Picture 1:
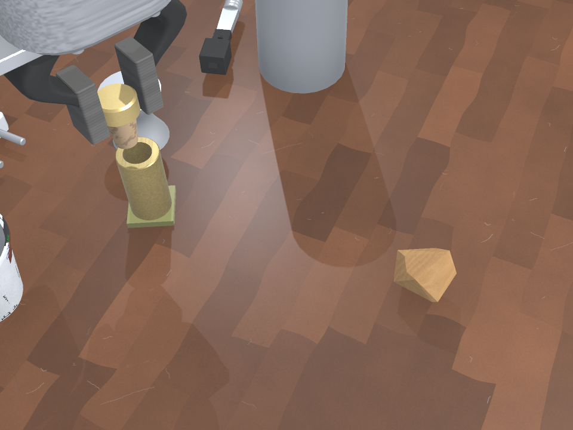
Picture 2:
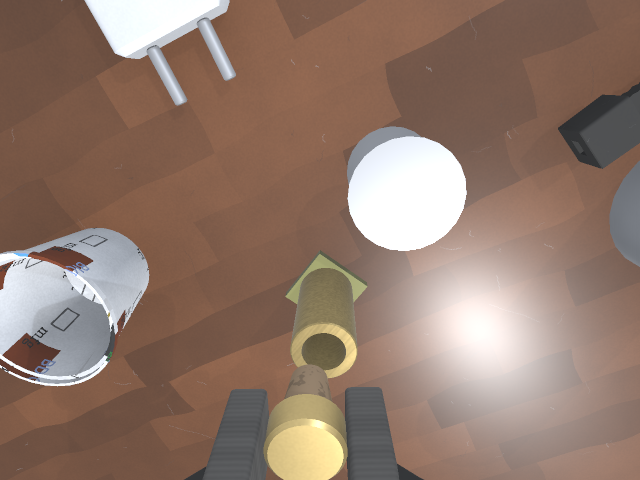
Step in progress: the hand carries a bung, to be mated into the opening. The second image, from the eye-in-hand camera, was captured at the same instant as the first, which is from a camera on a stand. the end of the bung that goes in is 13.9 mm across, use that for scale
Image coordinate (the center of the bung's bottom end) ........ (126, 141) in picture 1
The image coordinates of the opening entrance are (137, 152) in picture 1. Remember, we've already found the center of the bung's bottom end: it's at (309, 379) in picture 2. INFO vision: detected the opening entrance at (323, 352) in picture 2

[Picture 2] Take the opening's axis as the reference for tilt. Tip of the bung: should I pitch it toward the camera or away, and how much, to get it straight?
Toward, 3°

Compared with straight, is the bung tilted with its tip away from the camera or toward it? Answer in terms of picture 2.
It's tilted with its tip away from the camera.

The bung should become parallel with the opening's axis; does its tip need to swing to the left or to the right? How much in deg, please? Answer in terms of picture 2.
1 deg right

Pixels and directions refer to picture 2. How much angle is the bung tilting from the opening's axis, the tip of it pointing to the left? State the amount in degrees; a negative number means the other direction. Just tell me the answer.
1

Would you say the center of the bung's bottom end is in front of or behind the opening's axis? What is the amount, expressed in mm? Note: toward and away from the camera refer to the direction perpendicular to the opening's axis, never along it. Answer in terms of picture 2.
1 mm behind

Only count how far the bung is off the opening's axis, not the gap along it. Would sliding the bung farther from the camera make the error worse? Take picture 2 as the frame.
Yes

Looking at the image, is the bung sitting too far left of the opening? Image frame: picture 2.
Yes

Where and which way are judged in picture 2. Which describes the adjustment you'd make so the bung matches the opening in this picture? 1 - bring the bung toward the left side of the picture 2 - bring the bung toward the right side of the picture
2

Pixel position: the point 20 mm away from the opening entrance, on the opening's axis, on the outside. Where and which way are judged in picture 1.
(129, 123)

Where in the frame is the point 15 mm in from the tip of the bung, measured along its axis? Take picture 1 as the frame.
(120, 116)

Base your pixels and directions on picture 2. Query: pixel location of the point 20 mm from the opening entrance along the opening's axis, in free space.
(322, 397)

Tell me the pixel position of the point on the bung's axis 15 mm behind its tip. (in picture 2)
(307, 417)

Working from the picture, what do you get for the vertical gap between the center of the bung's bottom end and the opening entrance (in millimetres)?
12

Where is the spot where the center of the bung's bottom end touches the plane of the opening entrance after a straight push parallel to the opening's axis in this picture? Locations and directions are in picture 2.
(311, 354)

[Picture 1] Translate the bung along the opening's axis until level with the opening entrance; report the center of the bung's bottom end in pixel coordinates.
(131, 158)
